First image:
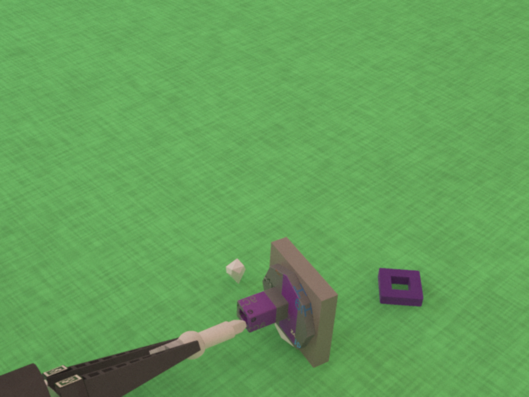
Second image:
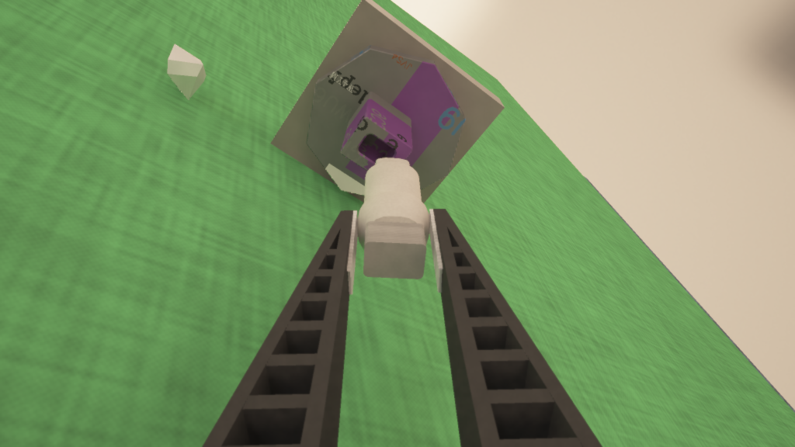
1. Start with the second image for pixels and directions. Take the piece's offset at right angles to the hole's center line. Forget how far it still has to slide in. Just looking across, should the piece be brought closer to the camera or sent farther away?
closer

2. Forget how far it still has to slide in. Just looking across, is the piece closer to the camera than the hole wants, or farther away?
farther away

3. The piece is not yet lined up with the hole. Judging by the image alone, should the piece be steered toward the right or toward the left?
Toward the left

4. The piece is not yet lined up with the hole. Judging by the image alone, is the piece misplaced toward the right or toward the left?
Toward the right

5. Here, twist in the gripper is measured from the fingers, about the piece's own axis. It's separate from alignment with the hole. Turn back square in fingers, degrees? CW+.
-5°

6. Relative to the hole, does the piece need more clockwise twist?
Yes.

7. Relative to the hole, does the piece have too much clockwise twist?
No.

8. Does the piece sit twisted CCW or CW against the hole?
It sits twisted 32° CCW.
